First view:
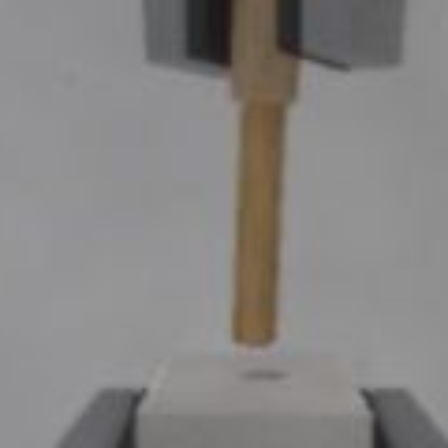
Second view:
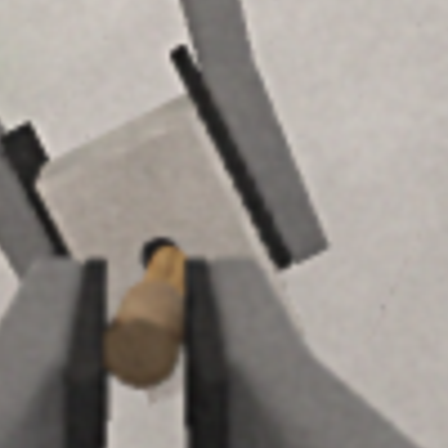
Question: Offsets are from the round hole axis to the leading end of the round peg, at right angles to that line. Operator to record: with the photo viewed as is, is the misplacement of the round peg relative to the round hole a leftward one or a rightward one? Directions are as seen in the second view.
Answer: Rightward

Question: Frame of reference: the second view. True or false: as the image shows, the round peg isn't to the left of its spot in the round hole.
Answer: True

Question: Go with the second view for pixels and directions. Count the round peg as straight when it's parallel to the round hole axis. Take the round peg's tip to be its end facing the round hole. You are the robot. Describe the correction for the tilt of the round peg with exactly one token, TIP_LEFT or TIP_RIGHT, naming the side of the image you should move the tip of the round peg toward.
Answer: TIP_LEFT

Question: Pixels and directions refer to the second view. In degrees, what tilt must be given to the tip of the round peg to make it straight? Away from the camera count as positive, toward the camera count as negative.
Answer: -5°

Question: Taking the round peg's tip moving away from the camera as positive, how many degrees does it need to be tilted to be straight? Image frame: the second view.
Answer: -5°
